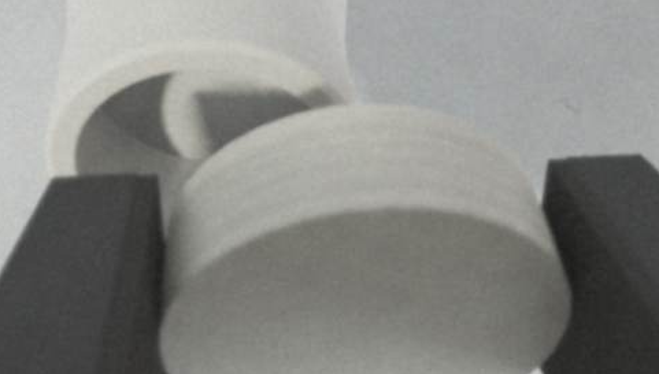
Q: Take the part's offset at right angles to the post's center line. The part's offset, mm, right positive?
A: 14 mm
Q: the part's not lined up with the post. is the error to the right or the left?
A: to the right
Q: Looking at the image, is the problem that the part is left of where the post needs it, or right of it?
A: It's right of it.
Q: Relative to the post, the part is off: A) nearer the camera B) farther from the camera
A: B
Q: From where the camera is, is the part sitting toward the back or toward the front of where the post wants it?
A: back
